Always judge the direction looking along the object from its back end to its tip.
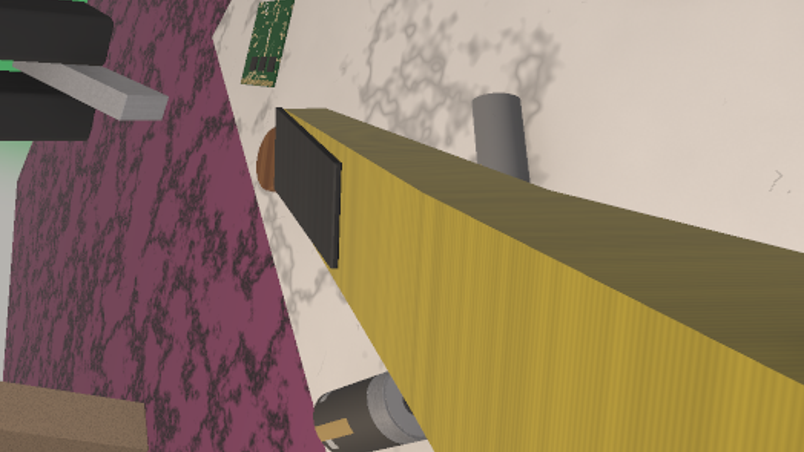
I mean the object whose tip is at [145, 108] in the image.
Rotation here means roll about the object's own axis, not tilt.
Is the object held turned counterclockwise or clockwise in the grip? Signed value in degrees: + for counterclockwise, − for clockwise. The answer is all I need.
7
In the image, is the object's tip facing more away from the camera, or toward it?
toward
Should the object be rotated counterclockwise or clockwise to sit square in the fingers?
clockwise
